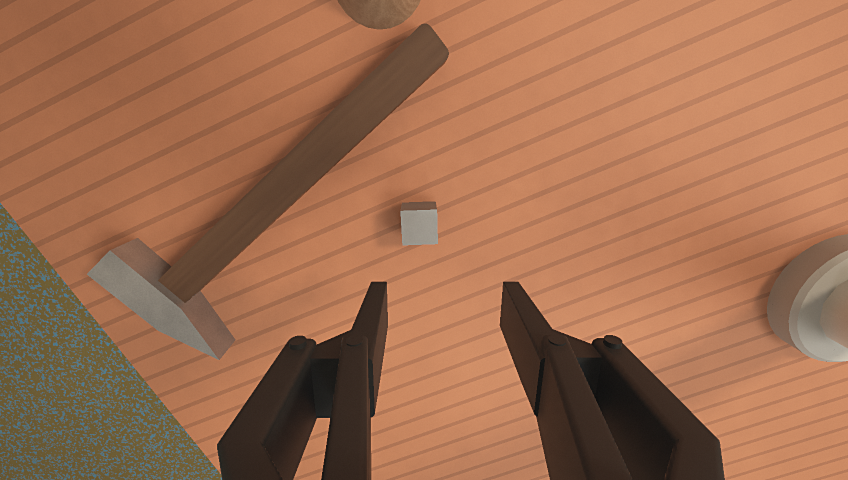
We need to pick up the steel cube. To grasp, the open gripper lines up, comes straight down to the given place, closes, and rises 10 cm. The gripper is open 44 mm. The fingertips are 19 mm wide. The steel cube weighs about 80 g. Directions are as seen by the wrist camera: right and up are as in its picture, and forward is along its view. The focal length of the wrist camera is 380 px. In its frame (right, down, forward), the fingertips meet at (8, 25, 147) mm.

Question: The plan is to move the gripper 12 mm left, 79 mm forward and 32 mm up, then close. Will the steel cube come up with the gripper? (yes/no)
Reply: no

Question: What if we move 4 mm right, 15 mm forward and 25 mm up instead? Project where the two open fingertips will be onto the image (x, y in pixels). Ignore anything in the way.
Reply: (399, 239) and (502, 239)

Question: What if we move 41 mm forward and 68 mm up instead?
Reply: (395, 153) and (484, 153)
